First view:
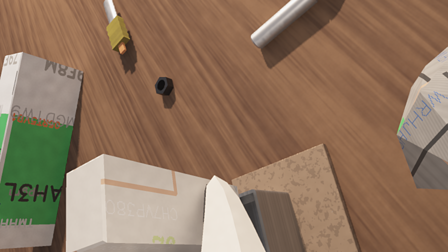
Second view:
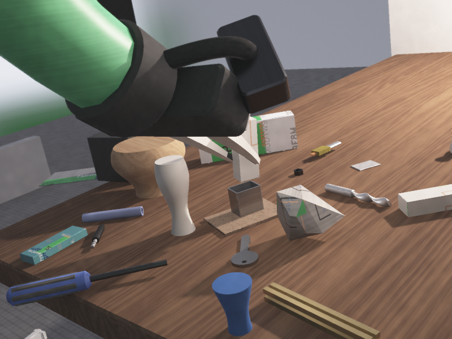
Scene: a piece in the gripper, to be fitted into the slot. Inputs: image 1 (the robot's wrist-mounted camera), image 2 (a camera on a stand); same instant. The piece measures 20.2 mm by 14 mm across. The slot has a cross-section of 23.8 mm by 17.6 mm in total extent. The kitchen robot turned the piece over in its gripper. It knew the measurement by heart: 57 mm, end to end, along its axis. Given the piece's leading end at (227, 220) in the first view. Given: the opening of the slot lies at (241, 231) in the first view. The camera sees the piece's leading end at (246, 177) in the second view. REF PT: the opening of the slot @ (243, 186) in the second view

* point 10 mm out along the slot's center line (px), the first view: (223, 232)
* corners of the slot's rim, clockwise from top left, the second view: (228, 188), (250, 180), (259, 185), (237, 192)
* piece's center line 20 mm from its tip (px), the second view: (245, 157)
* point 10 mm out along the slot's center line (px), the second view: (242, 176)
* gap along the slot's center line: 8 mm
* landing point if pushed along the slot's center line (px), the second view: (247, 185)
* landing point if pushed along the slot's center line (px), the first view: (240, 220)

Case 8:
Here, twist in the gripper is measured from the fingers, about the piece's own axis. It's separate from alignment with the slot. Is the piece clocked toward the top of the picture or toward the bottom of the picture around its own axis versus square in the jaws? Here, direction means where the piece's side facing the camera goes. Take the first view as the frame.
down

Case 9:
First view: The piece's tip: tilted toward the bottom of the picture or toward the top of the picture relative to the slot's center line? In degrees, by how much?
4.2° down

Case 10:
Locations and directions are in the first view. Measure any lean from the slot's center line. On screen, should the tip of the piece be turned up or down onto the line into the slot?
up

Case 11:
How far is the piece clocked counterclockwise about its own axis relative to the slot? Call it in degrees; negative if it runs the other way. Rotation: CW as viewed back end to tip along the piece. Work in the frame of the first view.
0.9

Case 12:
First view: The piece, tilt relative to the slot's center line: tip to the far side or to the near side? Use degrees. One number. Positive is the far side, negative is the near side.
3.1

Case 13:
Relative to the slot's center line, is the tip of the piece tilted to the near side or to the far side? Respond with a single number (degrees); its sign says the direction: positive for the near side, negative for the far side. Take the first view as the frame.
-3.1

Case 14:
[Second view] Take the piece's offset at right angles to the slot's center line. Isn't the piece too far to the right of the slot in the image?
Yes

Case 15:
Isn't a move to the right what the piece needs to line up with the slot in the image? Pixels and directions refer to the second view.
No
